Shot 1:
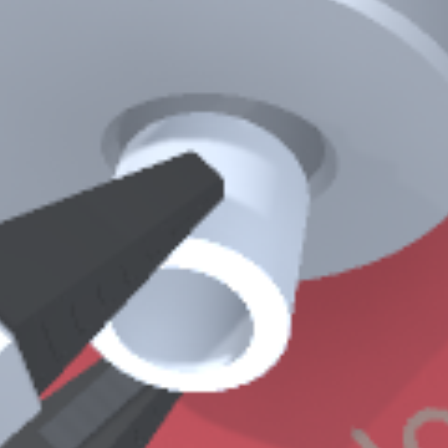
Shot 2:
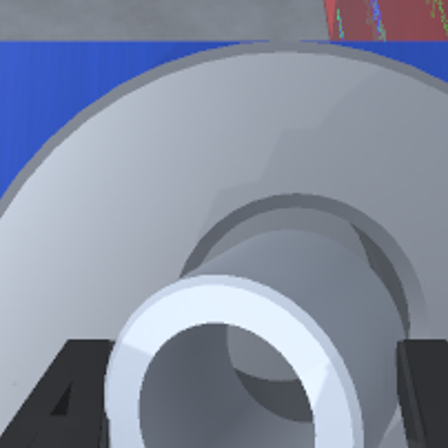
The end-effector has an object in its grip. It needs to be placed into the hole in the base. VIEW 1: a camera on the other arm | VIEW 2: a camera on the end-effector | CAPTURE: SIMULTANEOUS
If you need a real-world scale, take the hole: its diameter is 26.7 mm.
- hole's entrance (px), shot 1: (219, 159)
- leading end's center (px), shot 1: (212, 191)
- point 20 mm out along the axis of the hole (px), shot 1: (204, 301)
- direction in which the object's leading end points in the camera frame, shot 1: [0.10, -0.64, 0.76]
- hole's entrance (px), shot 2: (299, 327)
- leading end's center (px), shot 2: (296, 343)
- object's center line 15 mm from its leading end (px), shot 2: (254, 388)
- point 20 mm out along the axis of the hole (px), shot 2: (321, 378)
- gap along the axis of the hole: 5.3 mm
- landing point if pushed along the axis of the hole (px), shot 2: (291, 331)
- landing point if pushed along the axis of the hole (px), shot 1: (216, 155)
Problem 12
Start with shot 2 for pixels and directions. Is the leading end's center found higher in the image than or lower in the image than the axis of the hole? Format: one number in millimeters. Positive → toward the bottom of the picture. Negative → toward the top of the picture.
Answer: 0.4
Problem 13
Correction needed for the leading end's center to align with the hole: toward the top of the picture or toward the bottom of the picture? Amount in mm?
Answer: 0.4 mm up
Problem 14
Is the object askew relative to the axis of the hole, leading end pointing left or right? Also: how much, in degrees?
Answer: 21.6° right
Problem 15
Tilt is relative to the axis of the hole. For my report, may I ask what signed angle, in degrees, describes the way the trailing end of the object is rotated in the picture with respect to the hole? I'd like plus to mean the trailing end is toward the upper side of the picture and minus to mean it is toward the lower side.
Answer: -2.6°
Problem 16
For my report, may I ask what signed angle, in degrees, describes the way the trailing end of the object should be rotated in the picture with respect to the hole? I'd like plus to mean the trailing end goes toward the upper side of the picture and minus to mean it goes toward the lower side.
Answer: +2.6°
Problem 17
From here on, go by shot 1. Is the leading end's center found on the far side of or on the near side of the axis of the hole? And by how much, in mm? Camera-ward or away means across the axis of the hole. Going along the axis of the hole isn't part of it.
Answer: 0.8 mm to the near side
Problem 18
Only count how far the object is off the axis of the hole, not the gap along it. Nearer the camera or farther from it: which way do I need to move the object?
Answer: Farther from it.
